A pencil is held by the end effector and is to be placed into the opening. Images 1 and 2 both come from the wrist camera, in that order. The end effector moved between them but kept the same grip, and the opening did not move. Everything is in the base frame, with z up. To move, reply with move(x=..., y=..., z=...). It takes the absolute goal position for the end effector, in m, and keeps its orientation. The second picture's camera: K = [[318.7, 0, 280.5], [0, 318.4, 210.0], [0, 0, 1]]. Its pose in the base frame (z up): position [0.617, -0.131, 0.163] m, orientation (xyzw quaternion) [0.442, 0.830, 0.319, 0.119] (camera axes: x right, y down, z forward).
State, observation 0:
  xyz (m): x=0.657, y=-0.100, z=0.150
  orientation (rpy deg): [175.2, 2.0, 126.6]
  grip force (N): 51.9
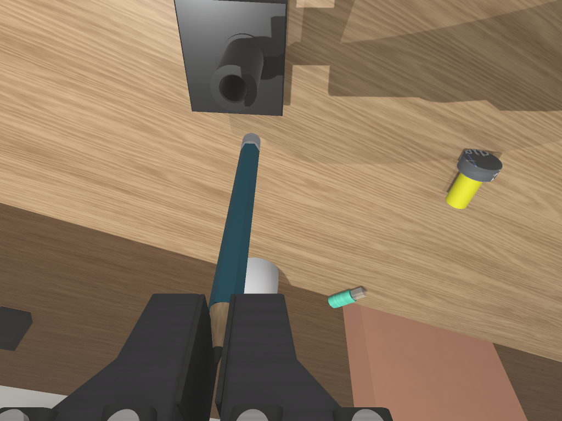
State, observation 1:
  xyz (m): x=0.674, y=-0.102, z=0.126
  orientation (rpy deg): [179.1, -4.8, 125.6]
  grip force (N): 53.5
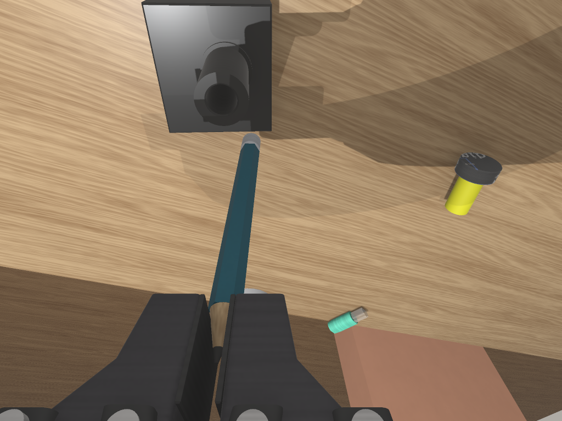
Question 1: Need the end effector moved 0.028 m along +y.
move(x=0.674, y=-0.074, z=0.126)
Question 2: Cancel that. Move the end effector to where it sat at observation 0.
move(x=0.657, y=-0.100, z=0.150)
